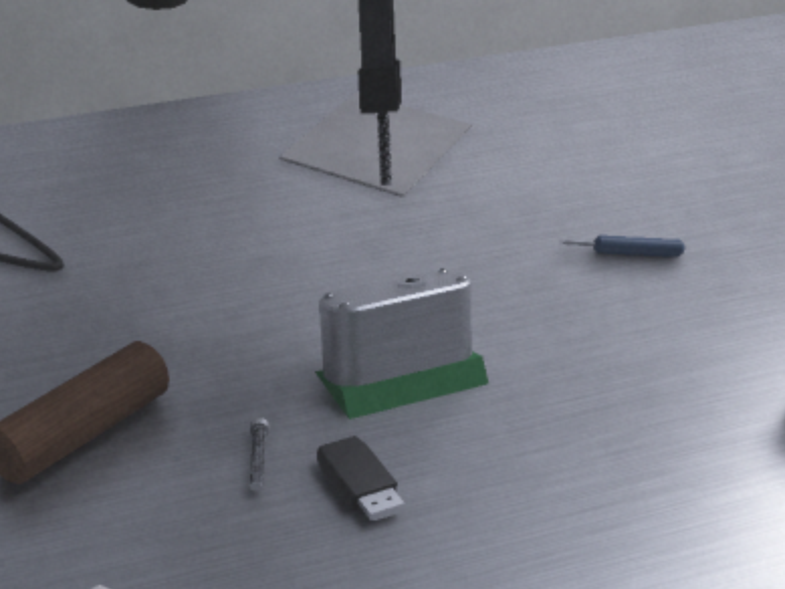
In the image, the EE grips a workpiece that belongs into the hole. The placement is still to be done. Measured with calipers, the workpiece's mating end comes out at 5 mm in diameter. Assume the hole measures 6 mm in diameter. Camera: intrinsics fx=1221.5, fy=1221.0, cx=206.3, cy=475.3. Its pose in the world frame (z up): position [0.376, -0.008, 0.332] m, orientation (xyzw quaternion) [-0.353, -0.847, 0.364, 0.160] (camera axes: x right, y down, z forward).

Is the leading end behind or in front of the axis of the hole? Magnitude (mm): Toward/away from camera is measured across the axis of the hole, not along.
Unclear from this view: somewhere between 8.0 mm in front and 4.0 mm behind. I'd look again from closer, or from another side.

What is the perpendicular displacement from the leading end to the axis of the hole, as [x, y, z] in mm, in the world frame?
[-9.7, 3.4, -0.3]

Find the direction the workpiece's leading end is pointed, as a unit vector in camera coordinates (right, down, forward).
[0.11, 0.90, 0.42]

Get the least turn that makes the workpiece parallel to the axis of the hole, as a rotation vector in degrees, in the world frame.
[0, 0, 0]

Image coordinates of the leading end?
(386, 184)

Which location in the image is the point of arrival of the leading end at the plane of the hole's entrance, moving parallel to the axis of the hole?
(390, 285)

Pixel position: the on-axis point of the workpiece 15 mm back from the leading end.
(384, 145)

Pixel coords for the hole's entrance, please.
(412, 280)

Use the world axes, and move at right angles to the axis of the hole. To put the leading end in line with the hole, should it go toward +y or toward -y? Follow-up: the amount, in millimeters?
3.4 mm +y

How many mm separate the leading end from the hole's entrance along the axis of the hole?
40.4 mm

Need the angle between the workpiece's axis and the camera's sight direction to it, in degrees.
78
